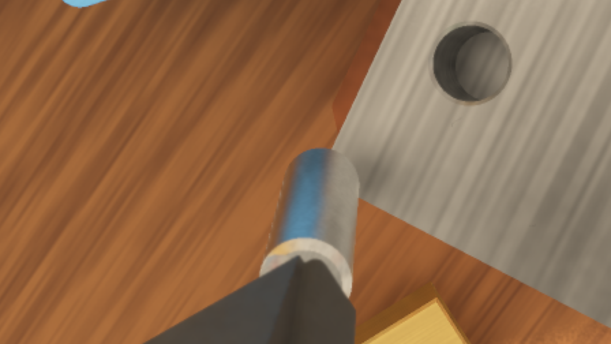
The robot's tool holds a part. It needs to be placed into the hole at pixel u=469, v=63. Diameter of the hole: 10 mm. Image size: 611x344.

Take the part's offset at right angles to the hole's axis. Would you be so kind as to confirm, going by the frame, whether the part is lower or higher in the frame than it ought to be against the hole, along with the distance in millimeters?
Lower, 15 mm

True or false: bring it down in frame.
False

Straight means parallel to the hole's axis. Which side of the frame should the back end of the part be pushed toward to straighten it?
Left

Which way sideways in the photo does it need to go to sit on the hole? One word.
right

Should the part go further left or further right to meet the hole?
right

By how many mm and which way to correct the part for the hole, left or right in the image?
17 mm right

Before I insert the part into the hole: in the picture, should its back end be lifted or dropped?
Lifted

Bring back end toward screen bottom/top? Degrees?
Toward screen top, 14°
